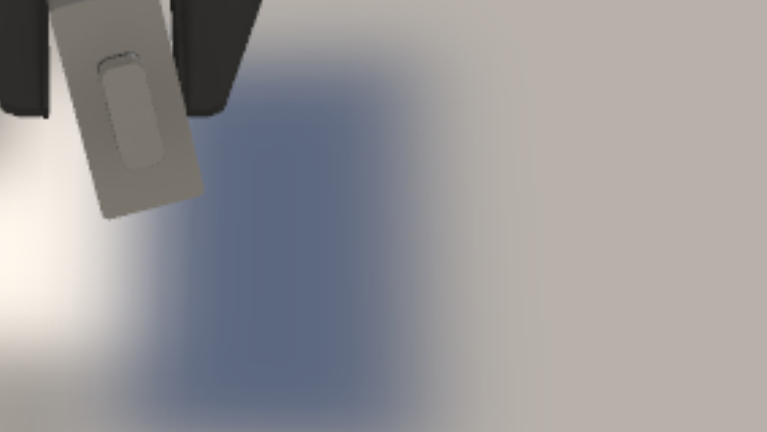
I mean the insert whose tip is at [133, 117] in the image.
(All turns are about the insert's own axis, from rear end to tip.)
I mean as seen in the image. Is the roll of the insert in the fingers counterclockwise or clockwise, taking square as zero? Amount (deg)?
15 degrees counterclockwise
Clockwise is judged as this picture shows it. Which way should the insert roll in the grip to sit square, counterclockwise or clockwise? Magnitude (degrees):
15 degrees clockwise
